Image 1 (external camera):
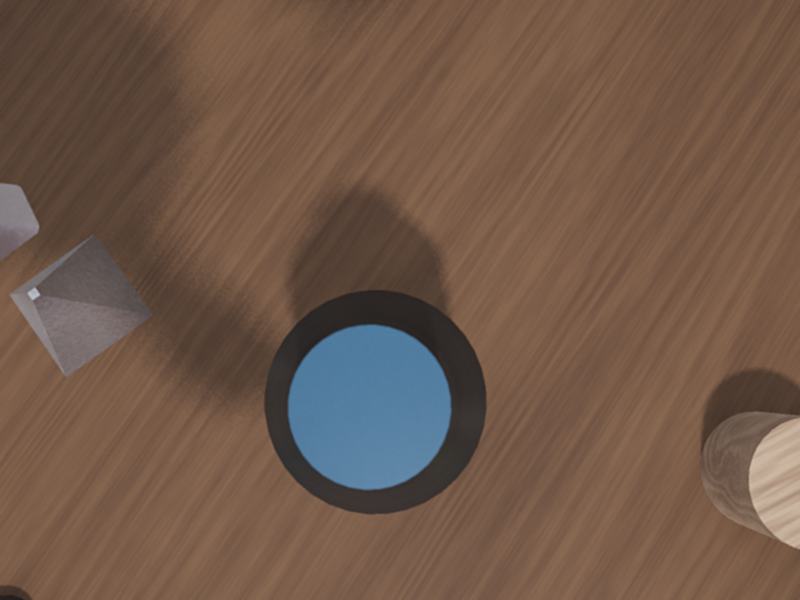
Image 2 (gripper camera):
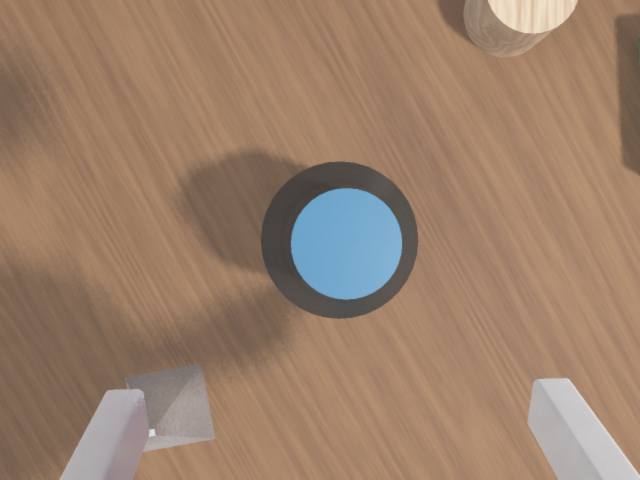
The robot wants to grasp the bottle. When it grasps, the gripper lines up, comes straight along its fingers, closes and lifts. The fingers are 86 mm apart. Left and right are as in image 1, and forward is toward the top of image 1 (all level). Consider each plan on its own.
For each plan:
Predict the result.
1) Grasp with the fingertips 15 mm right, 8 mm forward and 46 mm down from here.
It slips out of the fingers as they lift.
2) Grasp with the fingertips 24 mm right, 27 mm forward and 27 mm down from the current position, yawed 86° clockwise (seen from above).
It slips out as the fingers close.
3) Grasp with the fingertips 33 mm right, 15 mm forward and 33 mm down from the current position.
It's held firmly, and lifts cleanly.
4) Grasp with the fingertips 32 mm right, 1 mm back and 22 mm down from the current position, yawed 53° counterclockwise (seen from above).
It slips out as the fingers close.
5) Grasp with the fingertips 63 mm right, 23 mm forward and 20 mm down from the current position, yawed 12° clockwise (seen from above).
The fingers miss it, and close on air.
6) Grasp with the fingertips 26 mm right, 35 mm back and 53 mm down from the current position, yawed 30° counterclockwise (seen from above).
The fingers miss it, and close on air.
